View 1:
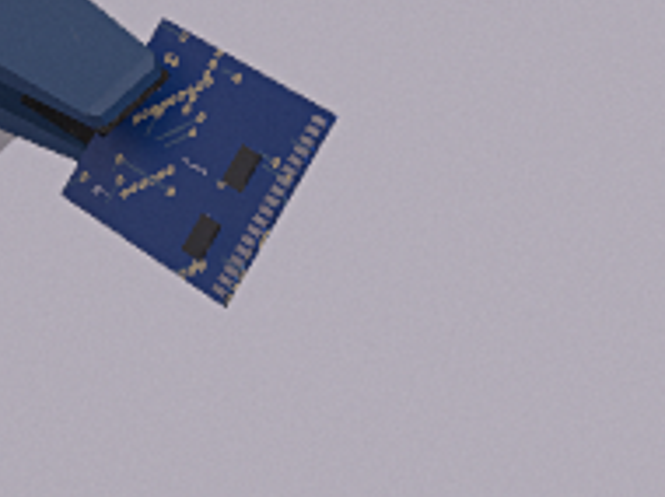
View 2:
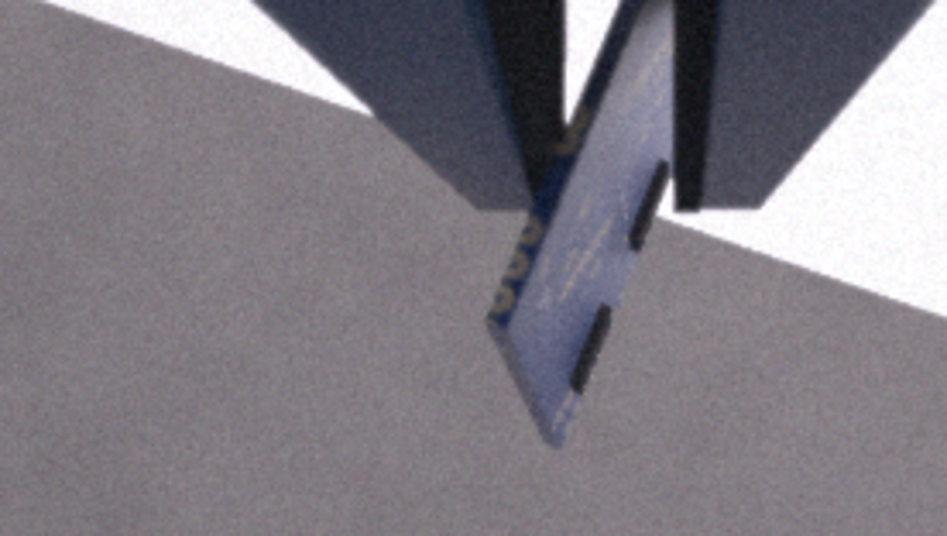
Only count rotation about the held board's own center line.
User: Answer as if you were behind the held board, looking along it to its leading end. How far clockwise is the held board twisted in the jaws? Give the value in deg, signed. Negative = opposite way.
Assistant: 21.5
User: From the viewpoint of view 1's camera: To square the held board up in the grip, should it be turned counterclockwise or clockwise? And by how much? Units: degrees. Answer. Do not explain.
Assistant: 21.5° clockwise
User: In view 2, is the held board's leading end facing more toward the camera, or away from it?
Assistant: Away
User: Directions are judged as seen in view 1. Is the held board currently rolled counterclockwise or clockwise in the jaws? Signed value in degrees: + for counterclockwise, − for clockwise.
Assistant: 21.5
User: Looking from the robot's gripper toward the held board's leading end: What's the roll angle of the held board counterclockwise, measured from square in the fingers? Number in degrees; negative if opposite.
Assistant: -21.5
